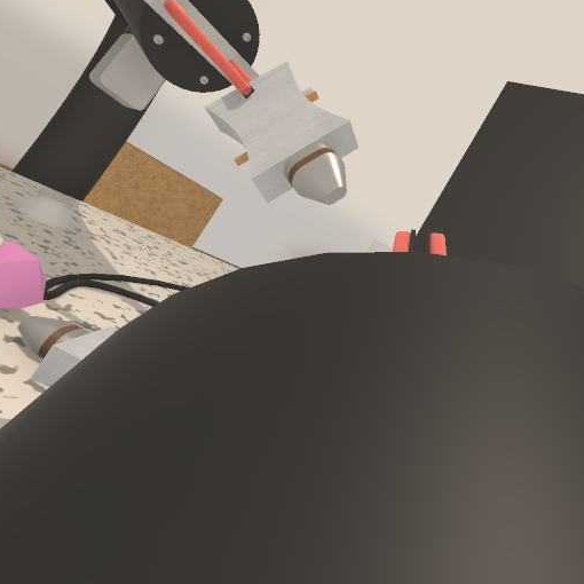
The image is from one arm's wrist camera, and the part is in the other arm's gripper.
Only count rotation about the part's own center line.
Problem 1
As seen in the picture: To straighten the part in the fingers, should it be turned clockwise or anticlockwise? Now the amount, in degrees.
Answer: 17° anticlockwise
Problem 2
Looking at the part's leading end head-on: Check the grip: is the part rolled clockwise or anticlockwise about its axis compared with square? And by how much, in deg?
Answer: 17° clockwise
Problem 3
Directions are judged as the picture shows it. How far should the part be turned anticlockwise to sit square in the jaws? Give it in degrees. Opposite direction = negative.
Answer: 17
